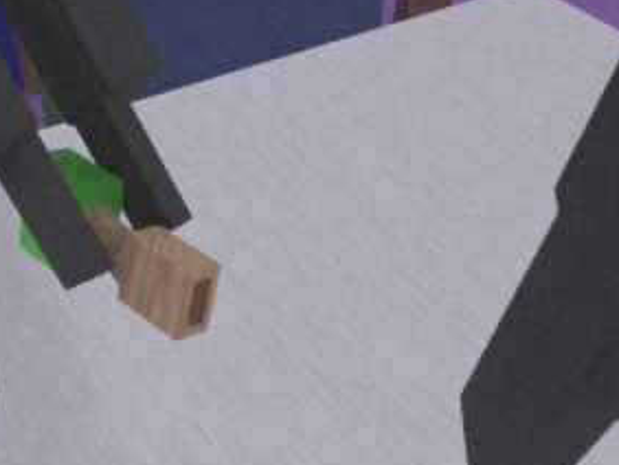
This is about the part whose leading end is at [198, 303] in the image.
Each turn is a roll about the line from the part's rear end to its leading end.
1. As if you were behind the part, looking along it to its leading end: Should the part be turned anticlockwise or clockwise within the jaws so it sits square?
clockwise
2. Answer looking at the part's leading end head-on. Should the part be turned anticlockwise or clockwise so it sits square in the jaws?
anticlockwise
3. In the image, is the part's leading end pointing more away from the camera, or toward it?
toward
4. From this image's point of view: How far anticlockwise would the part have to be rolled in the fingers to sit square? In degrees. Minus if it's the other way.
18
